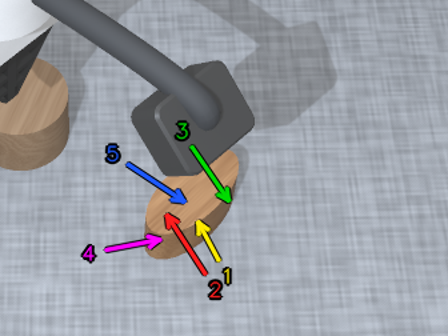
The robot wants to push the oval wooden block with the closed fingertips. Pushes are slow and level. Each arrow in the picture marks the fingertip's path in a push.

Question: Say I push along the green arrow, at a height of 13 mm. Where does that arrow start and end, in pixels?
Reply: From (192, 147) to (228, 200)

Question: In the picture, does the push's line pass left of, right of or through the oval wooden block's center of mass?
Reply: Right of it

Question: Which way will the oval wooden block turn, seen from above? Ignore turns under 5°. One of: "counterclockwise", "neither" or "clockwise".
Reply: clockwise
